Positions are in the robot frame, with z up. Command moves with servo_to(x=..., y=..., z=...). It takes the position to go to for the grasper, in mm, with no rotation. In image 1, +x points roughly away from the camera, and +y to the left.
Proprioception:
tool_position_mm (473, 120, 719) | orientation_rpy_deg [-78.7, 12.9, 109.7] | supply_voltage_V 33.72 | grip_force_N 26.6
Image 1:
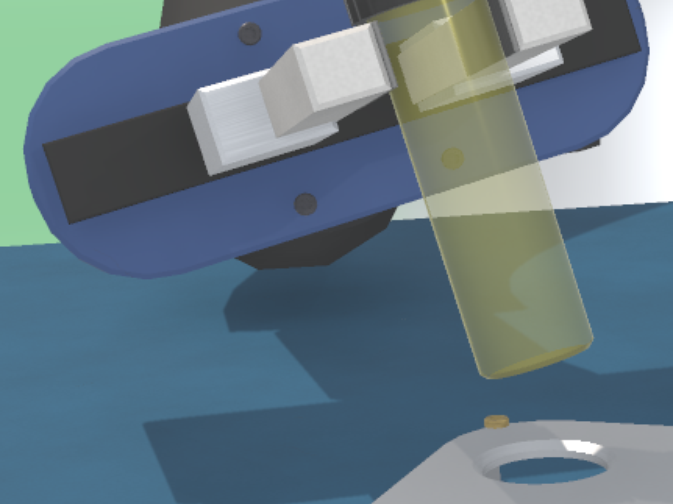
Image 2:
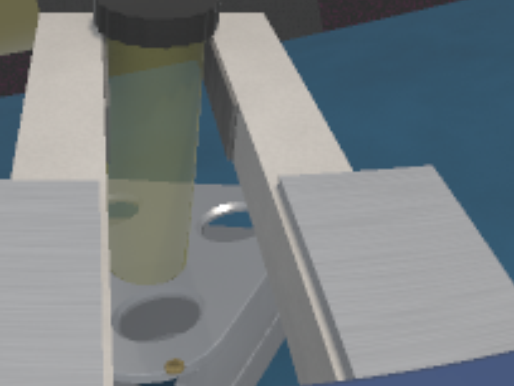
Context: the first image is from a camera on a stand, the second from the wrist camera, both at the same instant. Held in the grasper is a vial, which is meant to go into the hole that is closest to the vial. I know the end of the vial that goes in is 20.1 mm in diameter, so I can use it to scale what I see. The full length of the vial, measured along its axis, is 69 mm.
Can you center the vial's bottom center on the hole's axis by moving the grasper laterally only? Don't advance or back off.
servo_to(x=472, y=120, z=719)
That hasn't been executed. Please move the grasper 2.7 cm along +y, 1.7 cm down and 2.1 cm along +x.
servo_to(x=494, y=147, z=702)
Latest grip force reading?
26.6 N
